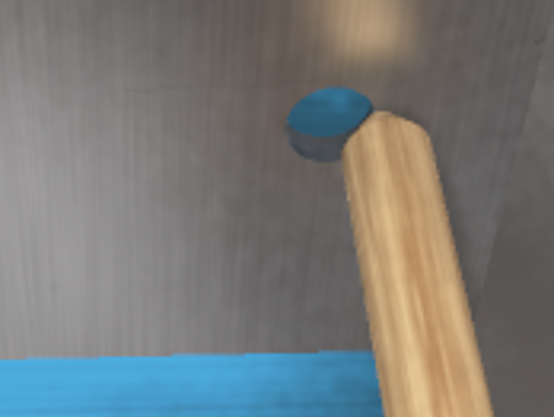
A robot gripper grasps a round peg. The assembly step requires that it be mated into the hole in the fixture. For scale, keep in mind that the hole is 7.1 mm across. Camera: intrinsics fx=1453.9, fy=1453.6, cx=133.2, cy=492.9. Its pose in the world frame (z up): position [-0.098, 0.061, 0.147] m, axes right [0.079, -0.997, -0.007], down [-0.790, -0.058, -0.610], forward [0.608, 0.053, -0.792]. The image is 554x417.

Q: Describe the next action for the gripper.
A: Shift the round peg 4 mm left. Then slide it straight in.

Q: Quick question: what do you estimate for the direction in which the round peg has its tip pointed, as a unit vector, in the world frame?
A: [0.99, 0.10, 0.00]

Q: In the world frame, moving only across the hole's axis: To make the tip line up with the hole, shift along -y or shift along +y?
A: +y

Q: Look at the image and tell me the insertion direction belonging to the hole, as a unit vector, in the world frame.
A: [0.99, 0.10, 0.00]

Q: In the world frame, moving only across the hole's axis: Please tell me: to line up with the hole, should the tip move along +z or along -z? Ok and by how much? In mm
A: 0 mm
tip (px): [379, 121]
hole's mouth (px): [331, 125]
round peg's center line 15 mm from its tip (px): [406, 256]

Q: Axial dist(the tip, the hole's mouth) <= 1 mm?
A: yes
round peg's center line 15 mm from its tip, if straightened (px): [406, 256]
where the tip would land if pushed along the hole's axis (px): [379, 119]
